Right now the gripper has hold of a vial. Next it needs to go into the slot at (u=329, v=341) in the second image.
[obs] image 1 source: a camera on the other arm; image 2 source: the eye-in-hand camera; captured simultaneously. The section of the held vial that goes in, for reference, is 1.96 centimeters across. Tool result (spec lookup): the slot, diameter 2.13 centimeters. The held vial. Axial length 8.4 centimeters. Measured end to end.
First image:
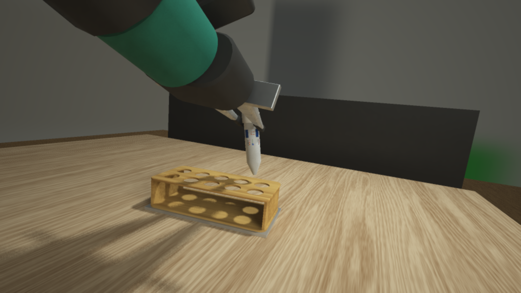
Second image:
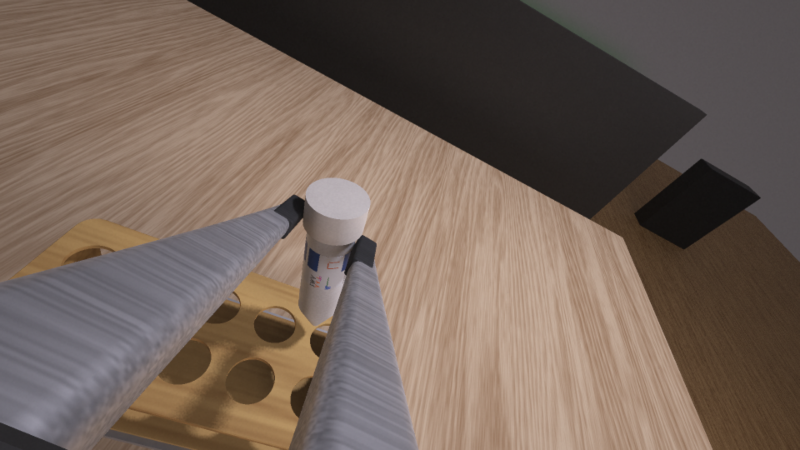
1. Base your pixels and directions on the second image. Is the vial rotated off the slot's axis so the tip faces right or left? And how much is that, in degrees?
right, 9.2 deg
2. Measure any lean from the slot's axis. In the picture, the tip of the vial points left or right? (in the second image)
right
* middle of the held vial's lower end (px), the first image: x=254, y=174
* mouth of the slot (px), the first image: x=261, y=184
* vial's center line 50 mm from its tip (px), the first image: x=252, y=138
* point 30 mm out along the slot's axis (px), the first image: x=263, y=163
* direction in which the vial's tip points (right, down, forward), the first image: [0.06, 0.99, 0.12]
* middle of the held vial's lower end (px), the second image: x=315, y=321
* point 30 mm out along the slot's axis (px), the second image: x=346, y=314
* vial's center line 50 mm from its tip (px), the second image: x=327, y=258
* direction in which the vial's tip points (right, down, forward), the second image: [-0.26, 0.72, 0.65]
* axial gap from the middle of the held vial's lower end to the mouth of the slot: 12 mm
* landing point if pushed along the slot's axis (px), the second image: x=309, y=332
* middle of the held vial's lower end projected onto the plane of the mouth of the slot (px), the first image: x=253, y=183
